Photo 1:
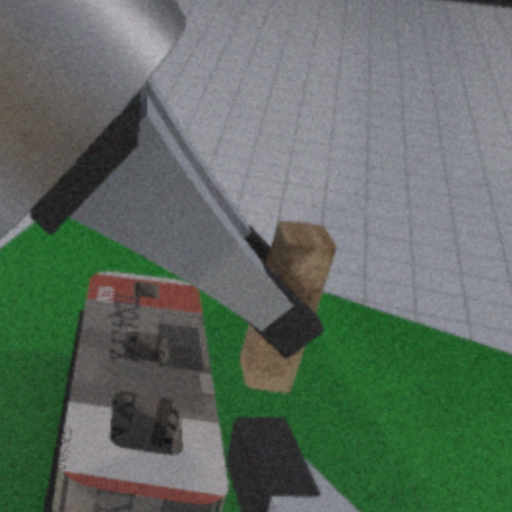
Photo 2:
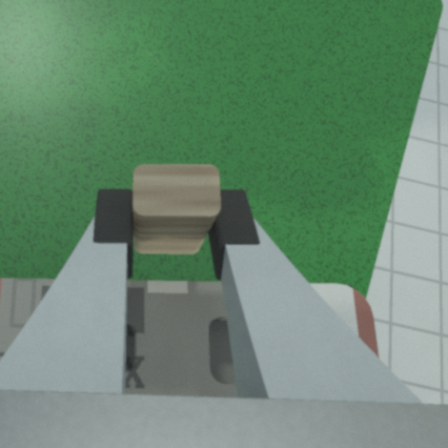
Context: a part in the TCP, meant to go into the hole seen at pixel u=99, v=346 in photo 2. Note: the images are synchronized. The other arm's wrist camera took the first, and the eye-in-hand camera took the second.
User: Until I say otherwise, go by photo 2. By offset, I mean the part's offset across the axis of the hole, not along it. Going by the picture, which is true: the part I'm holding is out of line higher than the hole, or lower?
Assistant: higher

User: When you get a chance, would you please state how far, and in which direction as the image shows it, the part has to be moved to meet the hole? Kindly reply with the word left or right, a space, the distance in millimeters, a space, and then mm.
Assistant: left 20 mm
